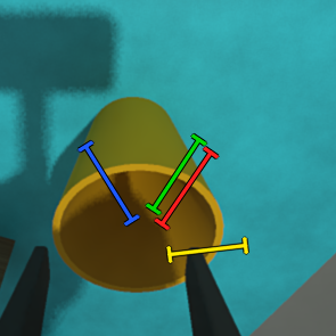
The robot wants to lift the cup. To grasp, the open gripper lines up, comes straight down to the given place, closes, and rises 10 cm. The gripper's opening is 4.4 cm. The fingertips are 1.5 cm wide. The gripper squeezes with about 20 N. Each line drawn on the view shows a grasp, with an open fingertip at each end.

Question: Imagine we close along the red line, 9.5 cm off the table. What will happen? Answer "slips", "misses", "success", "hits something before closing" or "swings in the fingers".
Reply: misses
